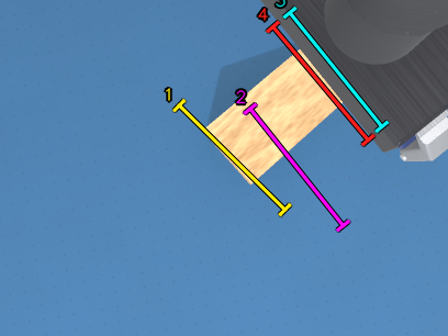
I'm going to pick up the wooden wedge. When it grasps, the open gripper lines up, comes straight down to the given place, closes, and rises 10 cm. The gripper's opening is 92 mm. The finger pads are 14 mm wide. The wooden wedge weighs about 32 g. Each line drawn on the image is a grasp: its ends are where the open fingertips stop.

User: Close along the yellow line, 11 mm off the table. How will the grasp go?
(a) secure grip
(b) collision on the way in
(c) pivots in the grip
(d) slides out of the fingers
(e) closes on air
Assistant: a
